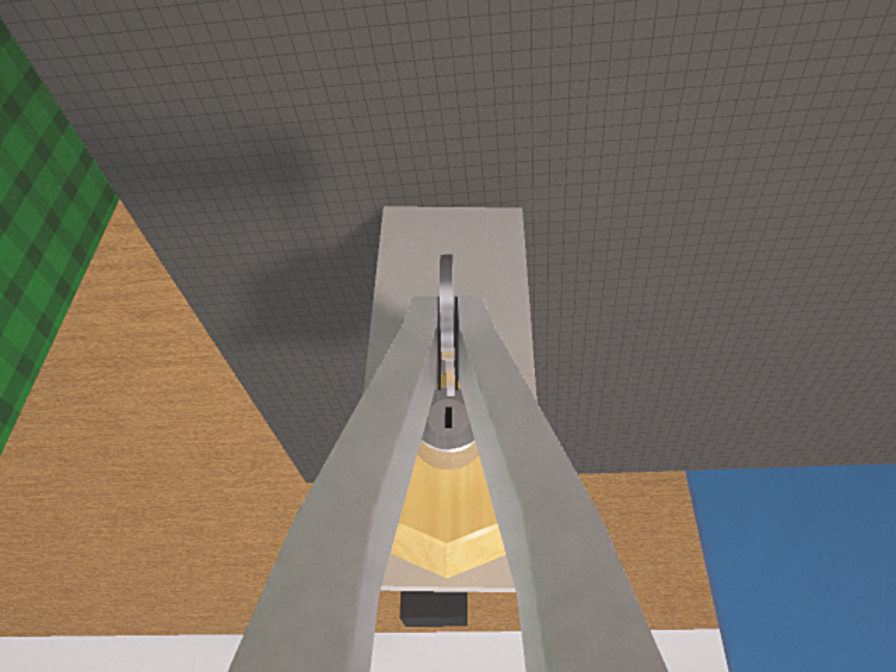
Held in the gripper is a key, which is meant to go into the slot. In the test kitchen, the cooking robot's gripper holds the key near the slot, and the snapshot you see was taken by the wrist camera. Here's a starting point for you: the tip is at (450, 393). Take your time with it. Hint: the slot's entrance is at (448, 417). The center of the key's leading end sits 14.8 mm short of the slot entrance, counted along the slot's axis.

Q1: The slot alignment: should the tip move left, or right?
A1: left

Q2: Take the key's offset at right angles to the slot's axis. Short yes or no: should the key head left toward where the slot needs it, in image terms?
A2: Yes

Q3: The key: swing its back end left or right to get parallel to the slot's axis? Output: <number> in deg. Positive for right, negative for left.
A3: 1.4

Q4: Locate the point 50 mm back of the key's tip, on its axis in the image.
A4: (446, 282)

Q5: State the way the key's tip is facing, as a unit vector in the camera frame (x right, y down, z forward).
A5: [0.03, 0.62, 0.78]

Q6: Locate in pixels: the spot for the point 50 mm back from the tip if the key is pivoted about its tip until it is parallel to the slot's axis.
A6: (451, 285)

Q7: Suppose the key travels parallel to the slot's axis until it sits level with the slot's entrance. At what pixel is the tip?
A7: (450, 417)
